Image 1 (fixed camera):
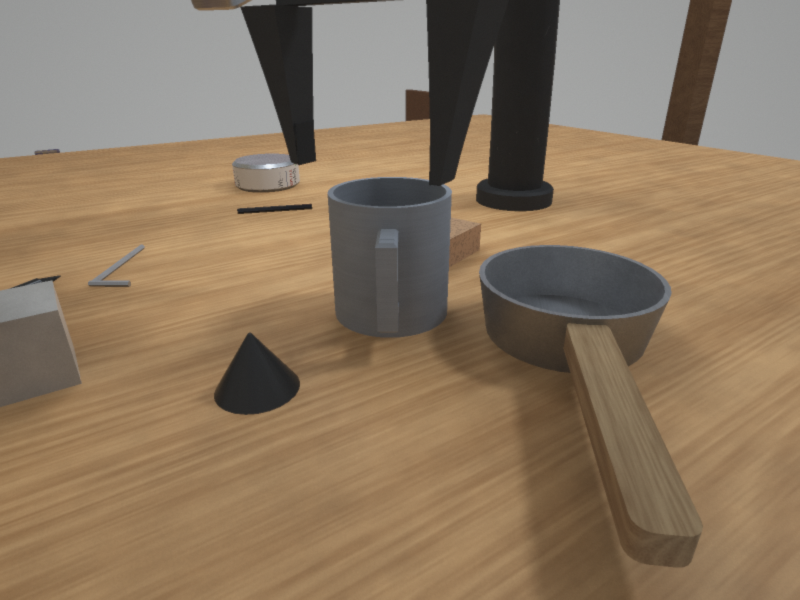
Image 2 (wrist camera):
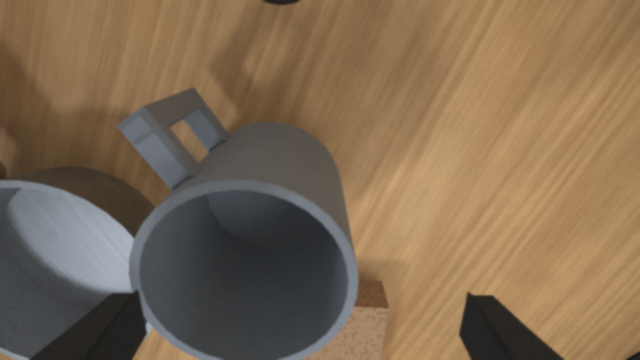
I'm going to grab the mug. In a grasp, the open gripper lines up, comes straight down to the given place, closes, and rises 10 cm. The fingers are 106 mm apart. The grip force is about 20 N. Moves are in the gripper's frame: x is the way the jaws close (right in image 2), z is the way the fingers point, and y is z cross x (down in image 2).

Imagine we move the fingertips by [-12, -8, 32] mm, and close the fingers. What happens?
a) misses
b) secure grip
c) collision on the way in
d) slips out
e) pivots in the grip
b
